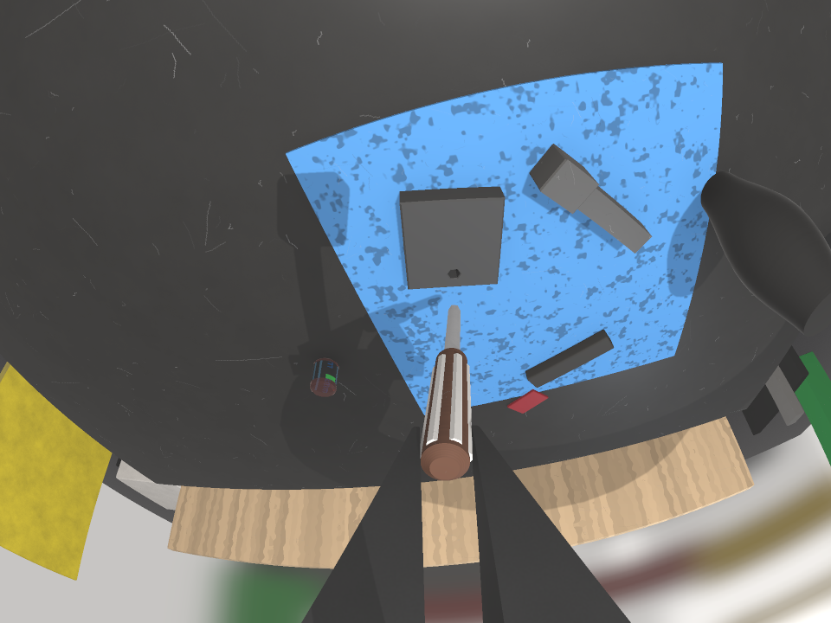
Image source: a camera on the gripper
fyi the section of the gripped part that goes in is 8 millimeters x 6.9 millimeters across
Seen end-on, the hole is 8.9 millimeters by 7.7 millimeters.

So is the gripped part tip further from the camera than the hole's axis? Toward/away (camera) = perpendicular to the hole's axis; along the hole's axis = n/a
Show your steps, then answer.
Tip at x=454, y=309, hole at x=454, y=274
Gap along the axis ≈ 25.8 mm
Pushed straight in, it lands at x=450, y=284
Its miss has a component of 9.6 px further from the camera
Scale that way ≈ 1.09 px/mm
Offset = 9.6 / 1.09 = 8.8 mm
=> Yes

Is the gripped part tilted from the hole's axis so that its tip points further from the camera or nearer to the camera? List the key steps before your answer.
If it were straight, the gripped part would be seen about 45° from end-on
It's seen about 17° from end-on
Its back end leans 45 - 17 = 28° nearer to the camera, so its tip points further from the camera
=> Further

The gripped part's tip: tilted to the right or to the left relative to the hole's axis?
Right
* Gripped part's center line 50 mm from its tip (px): x=452, y=336
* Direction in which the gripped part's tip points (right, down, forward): [0.10, -0.29, 0.95]
